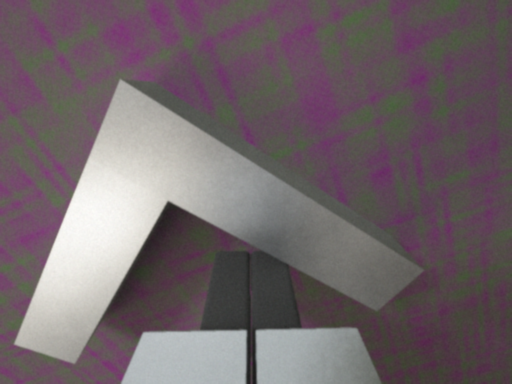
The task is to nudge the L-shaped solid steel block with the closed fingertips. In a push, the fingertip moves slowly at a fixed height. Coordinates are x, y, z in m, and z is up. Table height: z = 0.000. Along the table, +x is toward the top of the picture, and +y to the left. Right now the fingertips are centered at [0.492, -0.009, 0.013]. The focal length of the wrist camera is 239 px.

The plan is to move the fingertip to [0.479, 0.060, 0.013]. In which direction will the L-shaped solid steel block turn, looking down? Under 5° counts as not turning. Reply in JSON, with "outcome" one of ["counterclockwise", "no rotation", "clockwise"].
{"outcome": "clockwise"}
